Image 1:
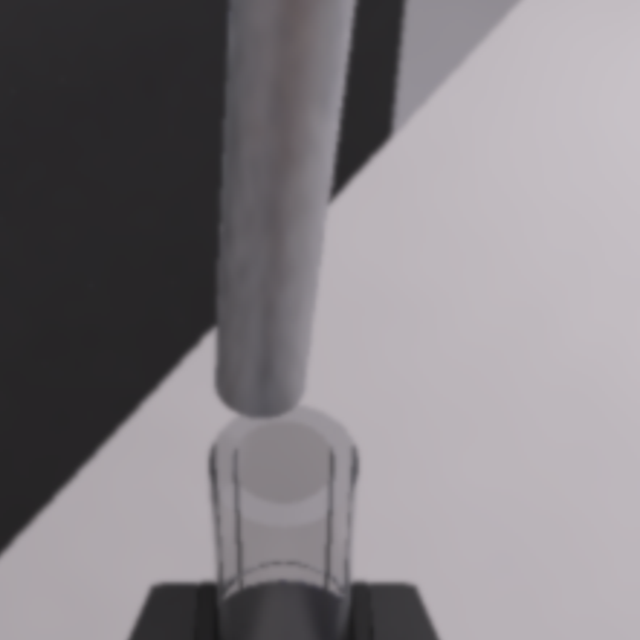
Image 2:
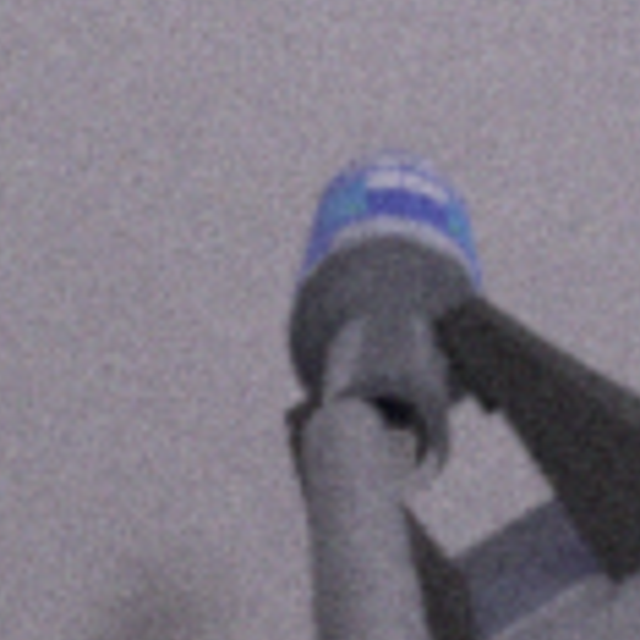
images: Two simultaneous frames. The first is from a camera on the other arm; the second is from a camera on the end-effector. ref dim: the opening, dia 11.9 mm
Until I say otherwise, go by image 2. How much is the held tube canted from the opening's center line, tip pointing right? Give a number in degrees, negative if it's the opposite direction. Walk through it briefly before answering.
Tip at [344, 440]
50 mm back along its center line: [368, 622]
If it were straight, that would be at [325, 627]
The difference has a component of 42.7 px right
At about 10.41 px/mm, that's 42.7 / 10.41 = 4.1 mm
Its rear end leans asin(4.1 / 50) = 5° that way, so its tip points left
Final answer: -5
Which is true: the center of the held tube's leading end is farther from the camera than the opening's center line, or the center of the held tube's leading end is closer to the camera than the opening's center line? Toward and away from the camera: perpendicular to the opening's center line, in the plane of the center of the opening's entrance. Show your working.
Image 2: tip at [344, 440], opening at [384, 439]
Image 1: tip at [259, 382], opening at [283, 460]
Let g be the gap along the axis, d the offset away from image 2's camera, and s the offset to the right in image 2
s ≈ -5.1 mm
In image 2 it looks 0.3 mm out along the axis: 0.34 g + 0.94 d + 0.03 s = 0.3
In image 1 it looks 8.6 mm out along the axis: 0.64 g - 0.62 d - 0.46 s = 8.6
Solving: g = 7.6 mm, d = -2.3 mm
Final answer: closer
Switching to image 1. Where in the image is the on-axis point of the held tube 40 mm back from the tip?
[285, 77]
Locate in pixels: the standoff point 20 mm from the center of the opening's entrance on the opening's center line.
[283, 330]
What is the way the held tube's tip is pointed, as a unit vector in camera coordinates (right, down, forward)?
[-0.07, 0.83, 0.55]
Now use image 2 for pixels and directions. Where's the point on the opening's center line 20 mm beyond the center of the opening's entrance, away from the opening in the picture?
[382, 498]
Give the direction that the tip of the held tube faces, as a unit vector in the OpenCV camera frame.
[-0.09, -0.09, 0.99]
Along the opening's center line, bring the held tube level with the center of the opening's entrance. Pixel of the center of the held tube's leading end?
[347, 419]
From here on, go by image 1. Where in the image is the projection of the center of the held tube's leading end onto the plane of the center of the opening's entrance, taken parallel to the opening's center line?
[260, 427]
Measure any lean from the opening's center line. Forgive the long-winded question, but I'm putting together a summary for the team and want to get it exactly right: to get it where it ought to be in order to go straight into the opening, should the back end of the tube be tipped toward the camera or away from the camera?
Away
